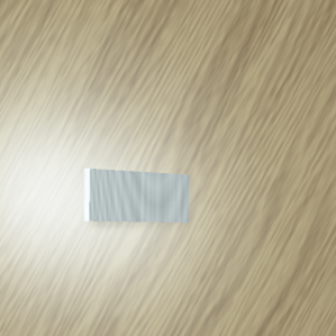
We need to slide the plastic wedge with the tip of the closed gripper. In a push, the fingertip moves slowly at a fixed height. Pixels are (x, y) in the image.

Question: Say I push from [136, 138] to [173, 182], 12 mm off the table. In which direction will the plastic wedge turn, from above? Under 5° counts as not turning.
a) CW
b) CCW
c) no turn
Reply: a
